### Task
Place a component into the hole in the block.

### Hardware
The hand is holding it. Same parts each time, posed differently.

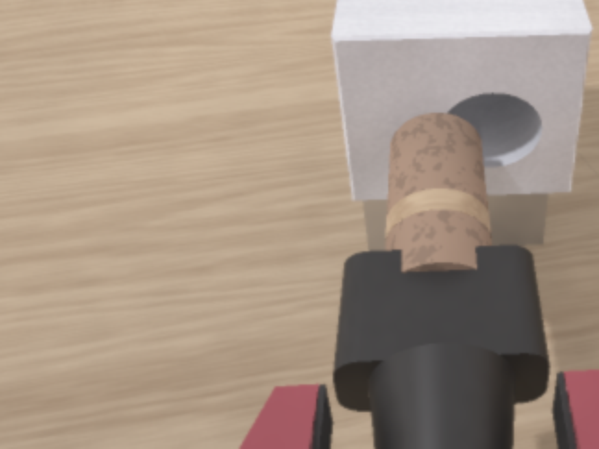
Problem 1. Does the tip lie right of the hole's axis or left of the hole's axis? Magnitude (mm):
Left, 8.0 mm

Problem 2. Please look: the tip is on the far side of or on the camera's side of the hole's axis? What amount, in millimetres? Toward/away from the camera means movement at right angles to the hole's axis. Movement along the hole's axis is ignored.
Far side, 1.6 mm

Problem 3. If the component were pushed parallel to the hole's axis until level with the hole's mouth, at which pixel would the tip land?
(435, 144)

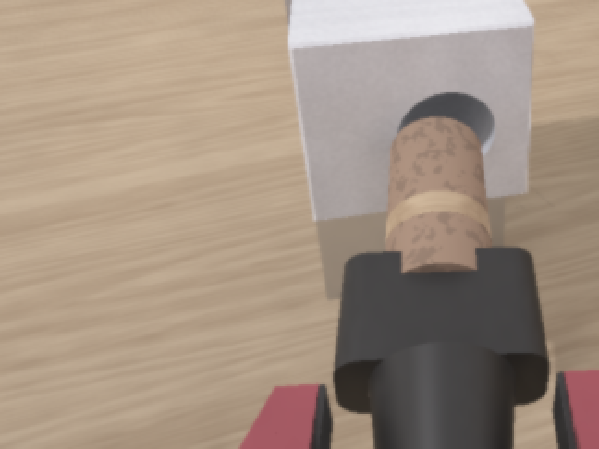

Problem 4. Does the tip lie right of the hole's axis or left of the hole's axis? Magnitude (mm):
Left, 2.1 mm

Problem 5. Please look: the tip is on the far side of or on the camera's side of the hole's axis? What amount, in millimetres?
Far side, 0.2 mm

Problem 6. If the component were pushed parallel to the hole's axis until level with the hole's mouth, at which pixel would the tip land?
(433, 138)

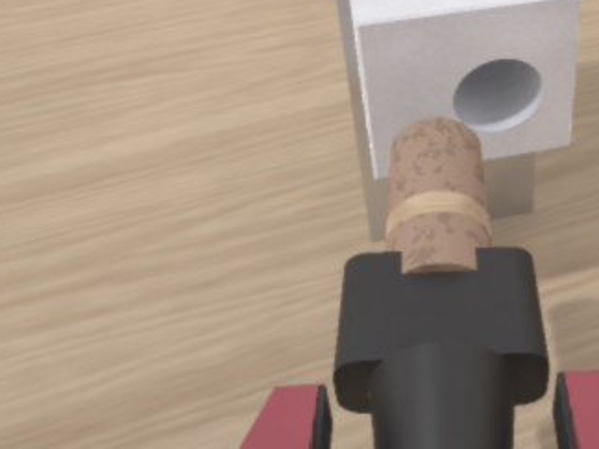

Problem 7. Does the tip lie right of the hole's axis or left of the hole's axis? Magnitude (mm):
Left, 11.5 mm

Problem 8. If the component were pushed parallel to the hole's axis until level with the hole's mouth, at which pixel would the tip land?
(425, 107)

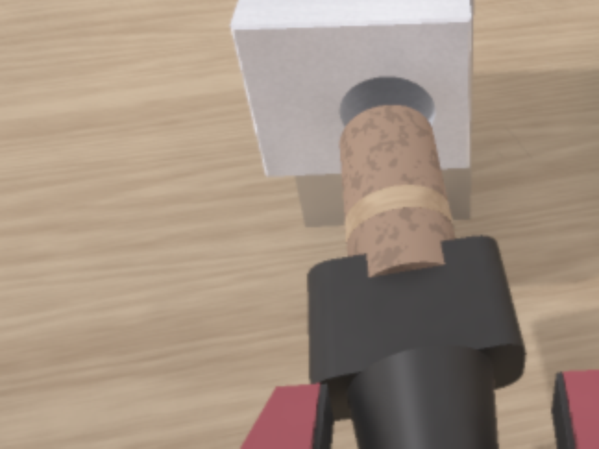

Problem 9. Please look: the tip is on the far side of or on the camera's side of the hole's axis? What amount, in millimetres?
Camera's side, 4.2 mm

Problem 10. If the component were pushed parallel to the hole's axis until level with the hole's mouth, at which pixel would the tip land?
(388, 92)
